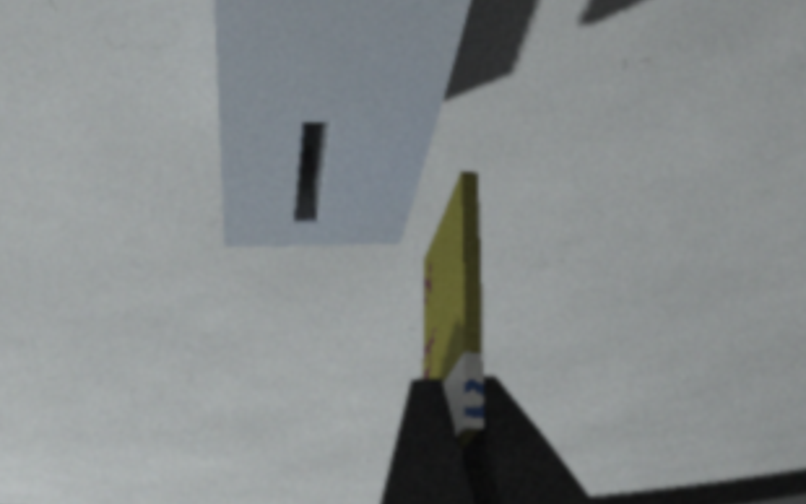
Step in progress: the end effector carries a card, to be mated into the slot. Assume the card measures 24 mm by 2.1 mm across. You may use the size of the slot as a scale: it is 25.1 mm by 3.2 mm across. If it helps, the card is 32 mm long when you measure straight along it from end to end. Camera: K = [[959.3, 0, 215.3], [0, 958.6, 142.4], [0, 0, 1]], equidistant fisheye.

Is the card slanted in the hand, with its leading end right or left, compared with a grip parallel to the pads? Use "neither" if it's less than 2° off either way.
Right

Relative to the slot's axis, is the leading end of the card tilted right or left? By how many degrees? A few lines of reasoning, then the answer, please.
Leading end at (449, 218)
20 mm back along its center line: (449, 361)
If it were straight, that would be at (466, 361)
The difference has a component of 17.0 px left
At about 8.14 px/mm, that's 17.0 / 8.14 = 2.1 mm
Its tail end leans asin(2.1 / 20) = 6° that way, so its leading end points right
=> Right, 6°

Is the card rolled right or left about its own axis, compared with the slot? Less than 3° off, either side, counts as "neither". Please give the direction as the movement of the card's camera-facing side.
neither

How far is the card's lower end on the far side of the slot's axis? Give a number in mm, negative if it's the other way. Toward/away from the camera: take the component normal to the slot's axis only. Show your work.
Leading end at (449, 218), slot at (311, 176)
Gap along the axis ≈ 6.1 mm
Pushed straight in, it lands at (443, 178)
Its miss has a component of 15.7 px to the far side
Scale that way ≈ 3.81 px/mm
Offset = 15.7 / 3.81 = 4.1 mm
=> 4.1
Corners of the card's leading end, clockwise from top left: (461, 170), (477, 171), (438, 258), (424, 257)
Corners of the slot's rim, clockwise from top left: (303, 122), (330, 122), (317, 221), (294, 221)
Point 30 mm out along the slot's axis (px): (322, 394)
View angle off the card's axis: 61°
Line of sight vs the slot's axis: 59°
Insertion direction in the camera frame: [0.00, -0.84, 0.54]
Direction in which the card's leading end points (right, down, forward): [0.11, -0.84, 0.54]
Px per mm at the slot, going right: 7.6
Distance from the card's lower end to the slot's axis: 18.0 mm
